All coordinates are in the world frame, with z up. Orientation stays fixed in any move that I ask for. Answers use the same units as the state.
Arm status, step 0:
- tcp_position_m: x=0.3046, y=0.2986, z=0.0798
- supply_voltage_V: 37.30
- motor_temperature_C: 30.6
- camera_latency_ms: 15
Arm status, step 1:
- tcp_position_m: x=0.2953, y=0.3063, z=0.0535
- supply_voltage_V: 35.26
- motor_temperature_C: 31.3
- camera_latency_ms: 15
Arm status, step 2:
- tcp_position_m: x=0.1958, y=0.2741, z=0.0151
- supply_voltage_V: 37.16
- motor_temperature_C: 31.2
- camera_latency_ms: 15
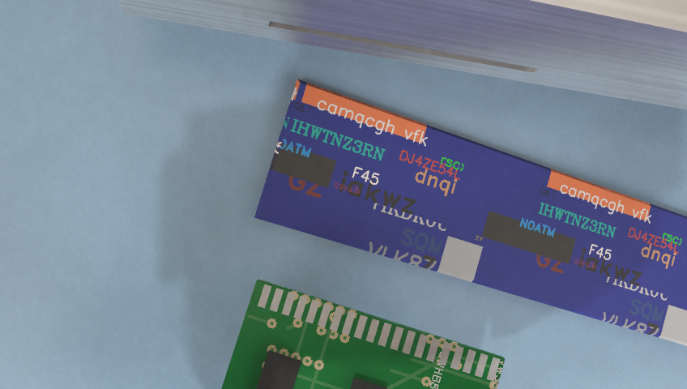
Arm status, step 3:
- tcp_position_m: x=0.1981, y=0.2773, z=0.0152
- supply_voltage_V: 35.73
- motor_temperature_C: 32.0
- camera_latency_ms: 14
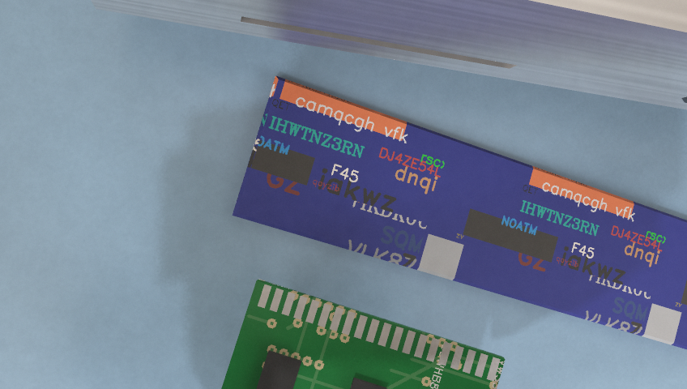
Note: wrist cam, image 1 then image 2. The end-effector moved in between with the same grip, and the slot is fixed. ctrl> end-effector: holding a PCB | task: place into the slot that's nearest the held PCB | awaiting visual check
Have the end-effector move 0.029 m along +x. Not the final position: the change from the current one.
x=0.0290, y=0.0000, z=0.0000
